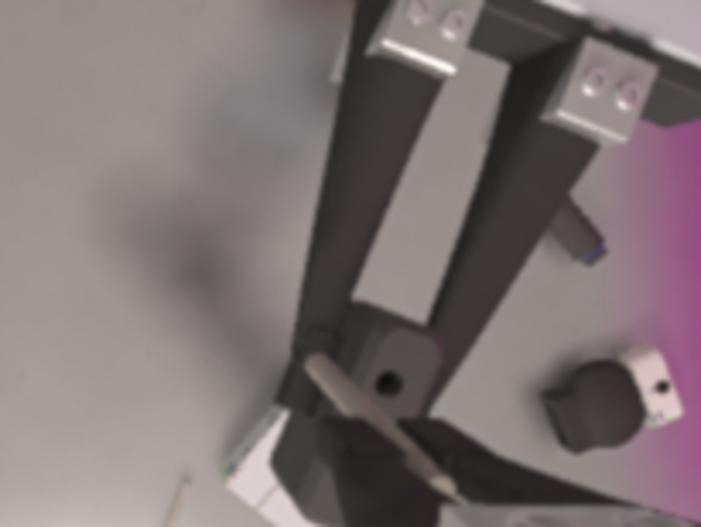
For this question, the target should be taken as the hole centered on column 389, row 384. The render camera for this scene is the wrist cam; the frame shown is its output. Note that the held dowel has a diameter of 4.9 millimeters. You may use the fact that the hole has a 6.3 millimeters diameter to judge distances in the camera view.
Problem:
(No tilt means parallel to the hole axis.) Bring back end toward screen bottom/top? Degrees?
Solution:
Toward screen top, 5.3°
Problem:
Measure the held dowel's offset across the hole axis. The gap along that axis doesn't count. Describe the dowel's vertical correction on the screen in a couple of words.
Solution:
Move it down
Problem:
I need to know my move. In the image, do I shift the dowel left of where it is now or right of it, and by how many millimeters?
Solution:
Right of it, 16 mm
